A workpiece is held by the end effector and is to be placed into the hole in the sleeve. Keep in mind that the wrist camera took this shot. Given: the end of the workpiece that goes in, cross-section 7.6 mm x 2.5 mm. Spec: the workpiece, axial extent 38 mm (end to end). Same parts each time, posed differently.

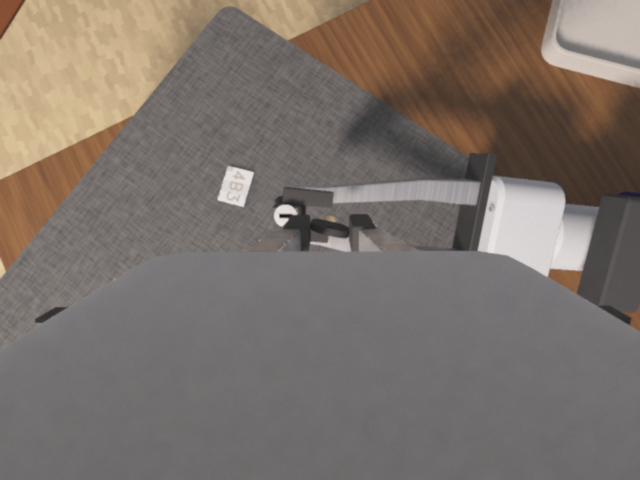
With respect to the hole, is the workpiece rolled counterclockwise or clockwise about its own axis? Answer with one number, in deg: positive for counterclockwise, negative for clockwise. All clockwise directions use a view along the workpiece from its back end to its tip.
-13.6

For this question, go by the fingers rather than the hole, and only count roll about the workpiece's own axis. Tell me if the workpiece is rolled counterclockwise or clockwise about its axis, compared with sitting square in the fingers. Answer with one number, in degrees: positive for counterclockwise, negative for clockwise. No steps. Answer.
-13.6
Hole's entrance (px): [285, 216]
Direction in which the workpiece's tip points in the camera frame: [0.01, -0.22, 0.97]

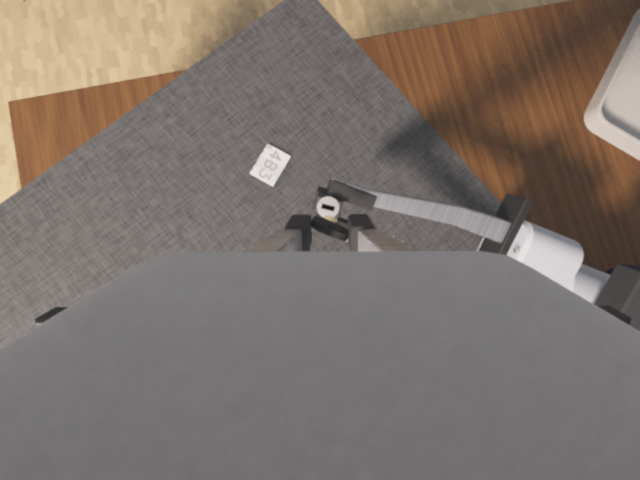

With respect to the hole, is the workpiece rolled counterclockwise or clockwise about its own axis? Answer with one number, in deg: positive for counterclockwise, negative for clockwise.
-8.4

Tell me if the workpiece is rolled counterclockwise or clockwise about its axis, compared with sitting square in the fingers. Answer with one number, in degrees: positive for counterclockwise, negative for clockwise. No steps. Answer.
-23.1
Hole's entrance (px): [328, 207]
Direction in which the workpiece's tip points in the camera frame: [0.04, -0.22, 0.97]
